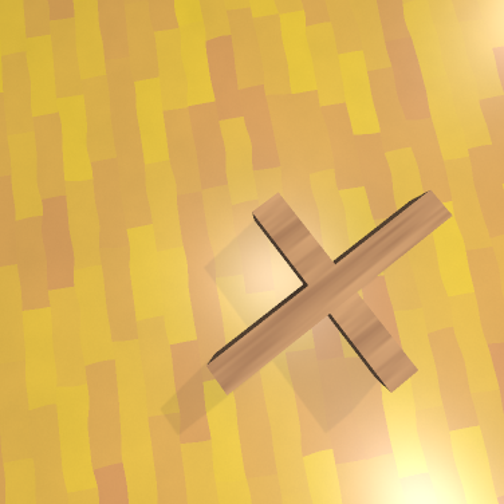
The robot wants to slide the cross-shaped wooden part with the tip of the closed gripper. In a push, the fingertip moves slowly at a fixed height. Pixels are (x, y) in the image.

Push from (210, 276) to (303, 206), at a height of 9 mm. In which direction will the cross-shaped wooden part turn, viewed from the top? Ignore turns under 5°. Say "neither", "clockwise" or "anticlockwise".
clockwise

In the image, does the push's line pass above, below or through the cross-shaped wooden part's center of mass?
Above it

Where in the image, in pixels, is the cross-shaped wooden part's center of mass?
(328, 287)

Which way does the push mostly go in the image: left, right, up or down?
right
